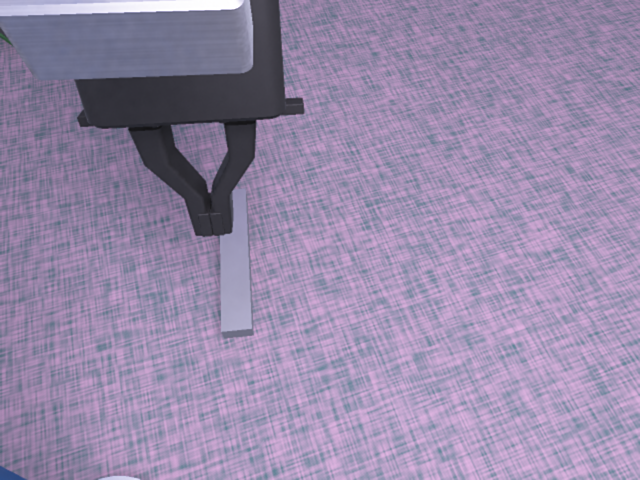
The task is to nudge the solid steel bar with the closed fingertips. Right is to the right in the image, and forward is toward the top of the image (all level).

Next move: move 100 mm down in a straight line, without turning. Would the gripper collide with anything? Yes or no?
Yes
